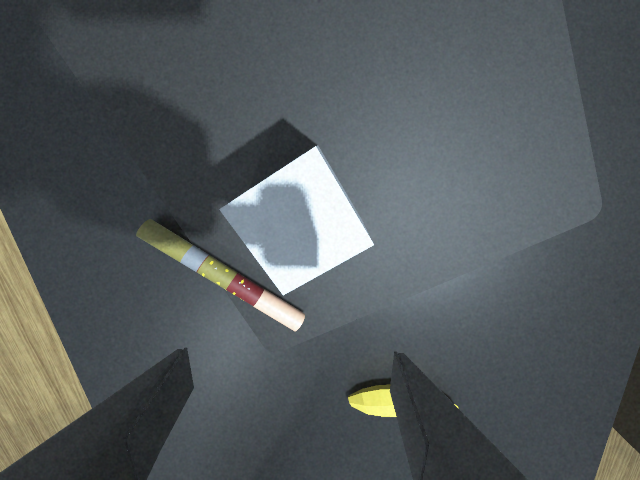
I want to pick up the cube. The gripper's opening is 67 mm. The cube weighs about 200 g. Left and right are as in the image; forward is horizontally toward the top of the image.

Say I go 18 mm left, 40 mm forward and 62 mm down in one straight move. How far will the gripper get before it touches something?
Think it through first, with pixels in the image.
Path of the gripper's tip: (291, 369) to (265, 209)
Height above the table: 133 mm to 71 mm
Nothing is in the way.
Answer: All the way
